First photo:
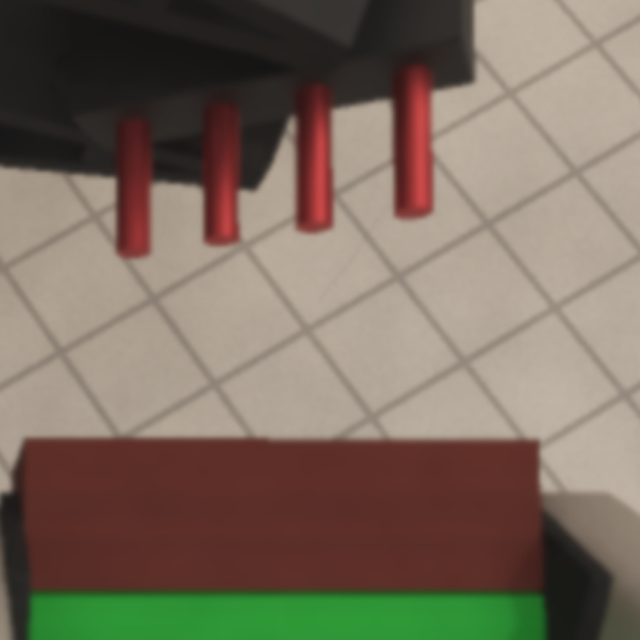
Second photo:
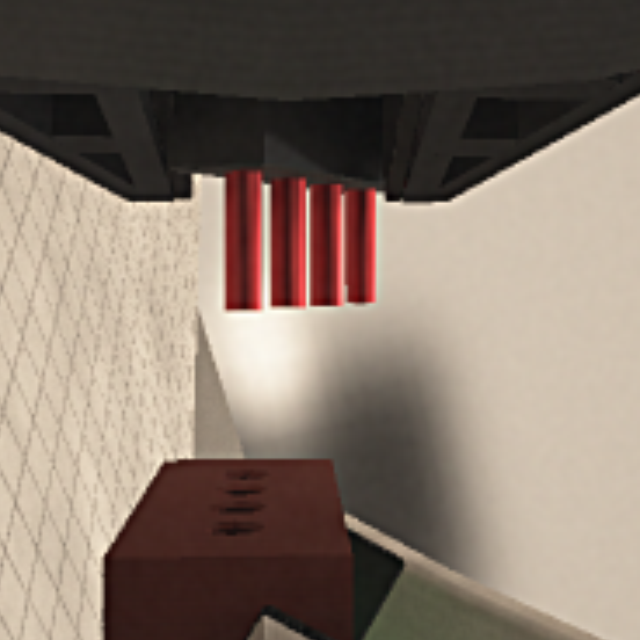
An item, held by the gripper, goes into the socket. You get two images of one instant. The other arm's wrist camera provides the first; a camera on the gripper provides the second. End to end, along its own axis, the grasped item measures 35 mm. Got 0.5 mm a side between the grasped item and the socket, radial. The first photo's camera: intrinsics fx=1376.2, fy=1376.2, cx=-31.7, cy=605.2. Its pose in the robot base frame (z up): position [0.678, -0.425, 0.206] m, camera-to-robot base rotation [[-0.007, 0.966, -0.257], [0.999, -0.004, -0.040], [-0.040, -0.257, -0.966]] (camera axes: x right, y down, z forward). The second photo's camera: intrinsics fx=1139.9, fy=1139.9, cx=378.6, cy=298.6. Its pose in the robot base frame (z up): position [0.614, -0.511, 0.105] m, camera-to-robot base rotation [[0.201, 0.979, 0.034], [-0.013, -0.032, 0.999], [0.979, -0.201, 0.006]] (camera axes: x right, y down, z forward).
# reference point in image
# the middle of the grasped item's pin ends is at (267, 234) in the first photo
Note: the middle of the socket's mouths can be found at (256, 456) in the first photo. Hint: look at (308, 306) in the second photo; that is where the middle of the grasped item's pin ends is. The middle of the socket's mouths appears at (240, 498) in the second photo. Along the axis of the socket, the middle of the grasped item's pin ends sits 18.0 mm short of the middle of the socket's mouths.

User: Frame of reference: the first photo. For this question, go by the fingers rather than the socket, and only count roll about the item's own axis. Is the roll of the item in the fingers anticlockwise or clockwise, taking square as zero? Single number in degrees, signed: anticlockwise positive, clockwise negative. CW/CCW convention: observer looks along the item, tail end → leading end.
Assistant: -27.8

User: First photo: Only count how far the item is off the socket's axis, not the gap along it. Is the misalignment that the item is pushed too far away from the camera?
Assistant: No

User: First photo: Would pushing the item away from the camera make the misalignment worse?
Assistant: No

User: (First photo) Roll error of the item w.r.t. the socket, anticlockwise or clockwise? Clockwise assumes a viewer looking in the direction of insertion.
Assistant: Clockwise
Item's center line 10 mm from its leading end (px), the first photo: (266, 119)
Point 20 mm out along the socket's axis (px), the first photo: (253, 235)
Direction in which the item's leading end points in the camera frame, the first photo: [0.00, 1.00, -0.06]
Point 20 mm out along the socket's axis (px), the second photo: (240, 285)
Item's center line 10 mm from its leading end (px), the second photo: (307, 199)
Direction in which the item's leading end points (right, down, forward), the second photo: [0.00, 1.00, 0.03]
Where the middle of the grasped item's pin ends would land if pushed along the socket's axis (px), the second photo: (308, 498)
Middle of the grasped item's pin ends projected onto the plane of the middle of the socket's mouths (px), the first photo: (270, 444)

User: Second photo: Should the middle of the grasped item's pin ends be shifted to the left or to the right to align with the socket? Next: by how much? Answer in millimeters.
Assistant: 6.3 mm left

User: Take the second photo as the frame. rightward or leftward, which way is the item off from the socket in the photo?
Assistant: rightward
